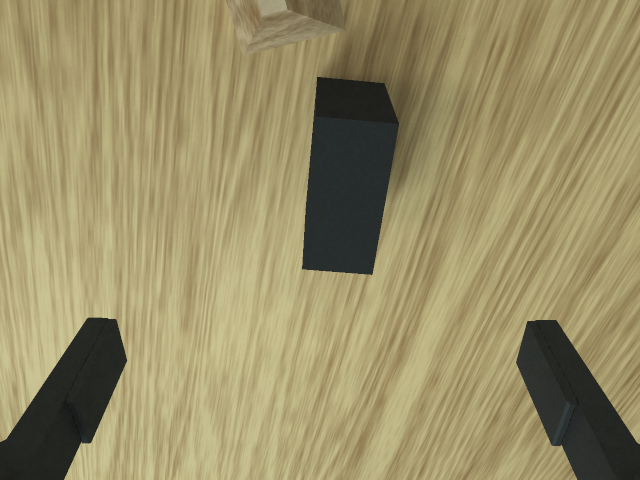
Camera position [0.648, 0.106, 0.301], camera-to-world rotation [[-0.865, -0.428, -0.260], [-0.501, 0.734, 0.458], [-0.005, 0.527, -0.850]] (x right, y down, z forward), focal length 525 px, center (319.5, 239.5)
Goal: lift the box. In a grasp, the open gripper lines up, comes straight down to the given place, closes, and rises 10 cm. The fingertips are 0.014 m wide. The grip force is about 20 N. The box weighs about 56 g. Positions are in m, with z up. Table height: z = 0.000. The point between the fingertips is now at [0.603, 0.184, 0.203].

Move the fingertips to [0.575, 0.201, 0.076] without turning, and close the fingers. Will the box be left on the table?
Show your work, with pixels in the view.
Open fingertips: [252, 203] and [457, 203]
Their height above the table: 0.076 m
Way in: clear.
Between the pads: nothing. They close 0.008 m short of it.
Answer: Yes
